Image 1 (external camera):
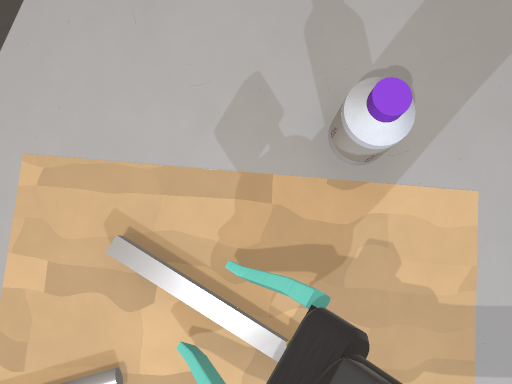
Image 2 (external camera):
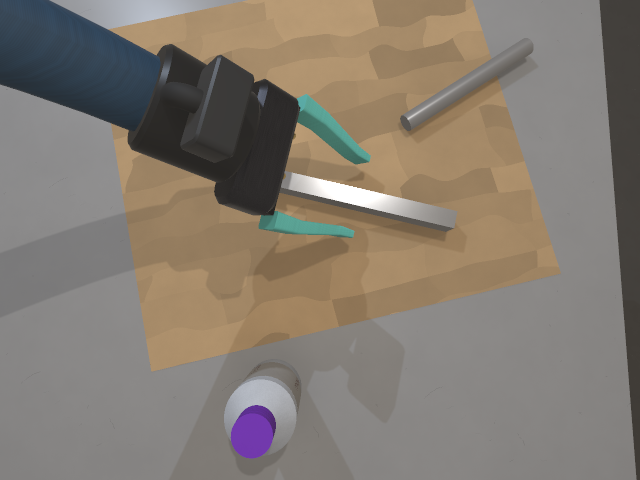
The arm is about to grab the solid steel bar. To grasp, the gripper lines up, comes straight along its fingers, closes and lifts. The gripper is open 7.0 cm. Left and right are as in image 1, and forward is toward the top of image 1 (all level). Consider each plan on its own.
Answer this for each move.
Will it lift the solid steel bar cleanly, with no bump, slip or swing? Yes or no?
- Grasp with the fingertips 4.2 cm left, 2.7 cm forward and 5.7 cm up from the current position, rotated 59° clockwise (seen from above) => No
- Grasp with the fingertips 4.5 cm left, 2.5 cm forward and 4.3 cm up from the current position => No
